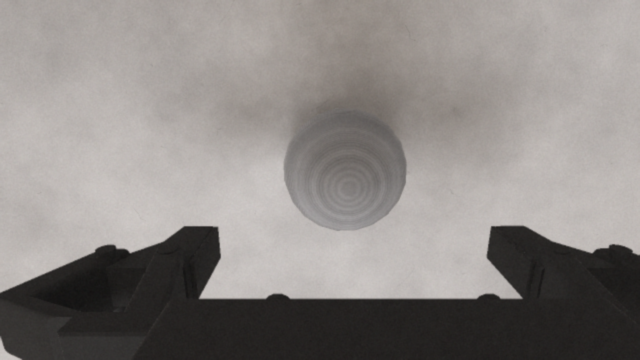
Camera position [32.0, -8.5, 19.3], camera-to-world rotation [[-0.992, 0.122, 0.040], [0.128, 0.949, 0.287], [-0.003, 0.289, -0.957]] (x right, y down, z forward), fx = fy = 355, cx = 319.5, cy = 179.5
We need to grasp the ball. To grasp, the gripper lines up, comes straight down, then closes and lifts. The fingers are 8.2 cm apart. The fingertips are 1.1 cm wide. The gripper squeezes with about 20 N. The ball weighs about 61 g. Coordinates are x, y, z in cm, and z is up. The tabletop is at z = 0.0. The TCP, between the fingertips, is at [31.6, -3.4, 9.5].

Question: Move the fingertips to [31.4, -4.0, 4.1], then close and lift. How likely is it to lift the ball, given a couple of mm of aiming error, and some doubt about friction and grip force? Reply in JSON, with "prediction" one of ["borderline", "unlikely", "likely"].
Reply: {"prediction": "borderline"}

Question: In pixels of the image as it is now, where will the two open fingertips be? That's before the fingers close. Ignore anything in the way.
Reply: [254, 175] and [438, 175]

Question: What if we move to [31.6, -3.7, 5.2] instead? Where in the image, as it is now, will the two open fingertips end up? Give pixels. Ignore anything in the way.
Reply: [246, 188] and [441, 188]

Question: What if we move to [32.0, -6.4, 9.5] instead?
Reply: [185, 147] and [475, 147]

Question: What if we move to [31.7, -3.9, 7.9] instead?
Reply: [227, 207] and [465, 207]
